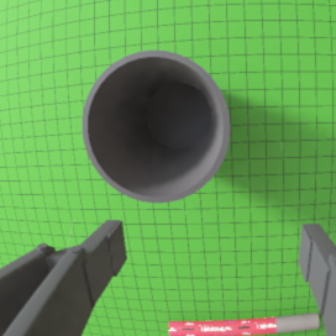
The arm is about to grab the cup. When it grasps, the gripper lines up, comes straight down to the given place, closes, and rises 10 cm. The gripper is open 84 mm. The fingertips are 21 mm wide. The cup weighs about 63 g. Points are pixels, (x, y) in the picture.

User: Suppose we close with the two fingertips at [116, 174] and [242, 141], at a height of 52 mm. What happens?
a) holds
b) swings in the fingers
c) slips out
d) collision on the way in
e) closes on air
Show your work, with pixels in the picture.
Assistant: Way in: clear.
The fingers overlap it by 31 mm from their tips.
Width at the pads: 71 mm
Once gripped, the pads press on it about 20° from head-on.
Weight: about 63 g
Center of mass: [168, 120], 25 mm horizontally from the middle of where it's gripped
The pads can hold that.
Answer: a
